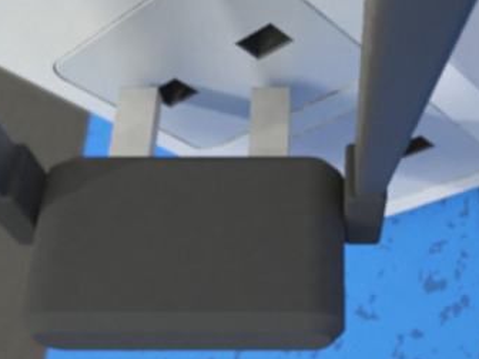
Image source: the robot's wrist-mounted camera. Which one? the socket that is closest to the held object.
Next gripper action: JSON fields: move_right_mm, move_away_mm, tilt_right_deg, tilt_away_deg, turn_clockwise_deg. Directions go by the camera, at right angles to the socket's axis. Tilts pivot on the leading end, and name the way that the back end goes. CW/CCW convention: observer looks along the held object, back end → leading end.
{"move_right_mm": 1.3, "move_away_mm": -4.1, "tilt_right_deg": 0, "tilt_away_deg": 0, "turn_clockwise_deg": -39}
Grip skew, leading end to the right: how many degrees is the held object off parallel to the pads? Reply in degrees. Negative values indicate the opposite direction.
0
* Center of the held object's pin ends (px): [206, 91]
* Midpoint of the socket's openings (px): [216, 69]
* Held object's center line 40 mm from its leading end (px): [185, 321]
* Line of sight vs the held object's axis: 56°
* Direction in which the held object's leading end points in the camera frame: [0.00, -0.89, 0.45]
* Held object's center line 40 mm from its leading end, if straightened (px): [185, 321]
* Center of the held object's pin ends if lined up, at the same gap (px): [215, 78]
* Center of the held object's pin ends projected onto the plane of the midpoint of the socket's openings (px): [207, 82]
